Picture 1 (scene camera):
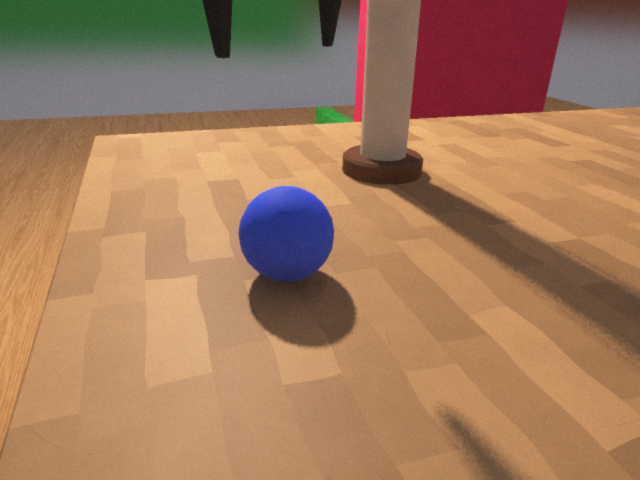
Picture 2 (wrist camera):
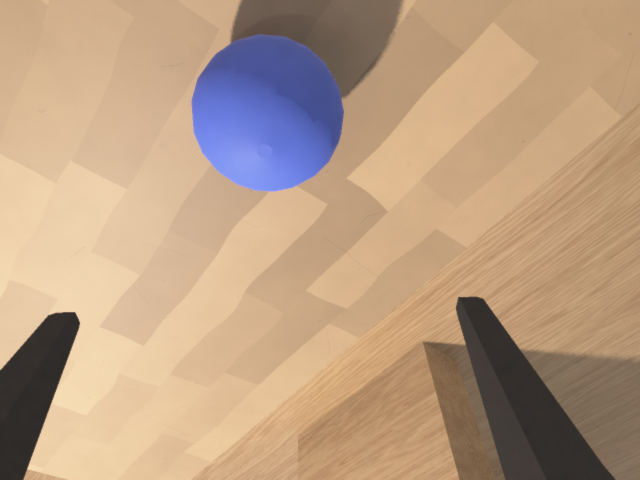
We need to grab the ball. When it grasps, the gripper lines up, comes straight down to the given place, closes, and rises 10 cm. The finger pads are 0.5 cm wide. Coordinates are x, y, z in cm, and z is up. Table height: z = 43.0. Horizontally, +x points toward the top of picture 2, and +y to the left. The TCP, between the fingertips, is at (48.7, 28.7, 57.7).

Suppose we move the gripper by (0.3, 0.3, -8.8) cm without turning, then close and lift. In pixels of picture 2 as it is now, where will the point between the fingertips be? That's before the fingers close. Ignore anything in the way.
(270, 132)

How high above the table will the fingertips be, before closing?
5.9 cm

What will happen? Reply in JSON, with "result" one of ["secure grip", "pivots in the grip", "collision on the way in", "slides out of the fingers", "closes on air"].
{"result": "slides out of the fingers"}

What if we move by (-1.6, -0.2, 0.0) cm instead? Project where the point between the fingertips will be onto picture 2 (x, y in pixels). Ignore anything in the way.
(279, 353)

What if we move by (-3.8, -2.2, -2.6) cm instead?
(347, 331)
